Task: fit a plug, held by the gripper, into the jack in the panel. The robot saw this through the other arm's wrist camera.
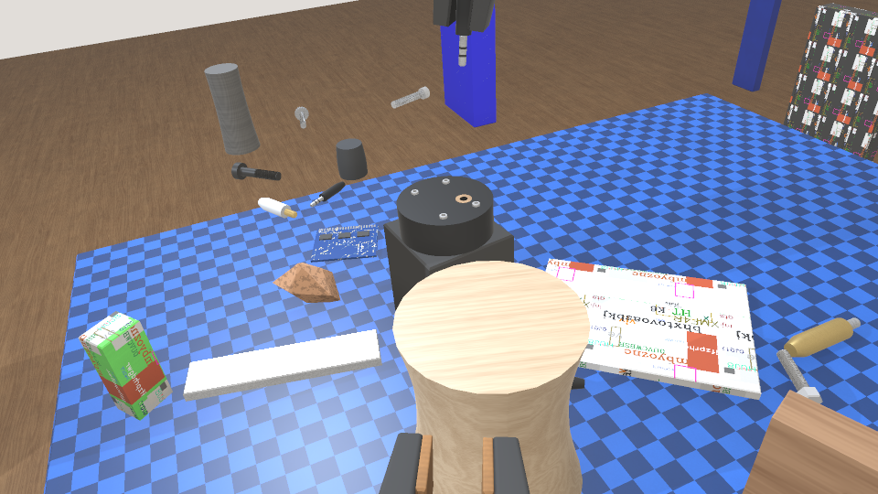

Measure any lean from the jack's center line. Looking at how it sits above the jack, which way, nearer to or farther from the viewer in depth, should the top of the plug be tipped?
Toward the viewer
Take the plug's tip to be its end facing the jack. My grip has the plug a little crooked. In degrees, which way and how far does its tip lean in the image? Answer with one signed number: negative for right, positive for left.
5°
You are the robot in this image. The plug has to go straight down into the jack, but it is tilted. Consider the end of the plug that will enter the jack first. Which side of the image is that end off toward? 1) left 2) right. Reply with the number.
1
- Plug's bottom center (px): [462, 65]
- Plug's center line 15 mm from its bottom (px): [463, 31]
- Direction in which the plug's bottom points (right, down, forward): [-0.02, 0.86, 0.50]
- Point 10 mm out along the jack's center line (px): [462, 182]
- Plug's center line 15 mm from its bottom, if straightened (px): [460, 32]
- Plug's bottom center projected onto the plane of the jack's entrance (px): [467, 198]
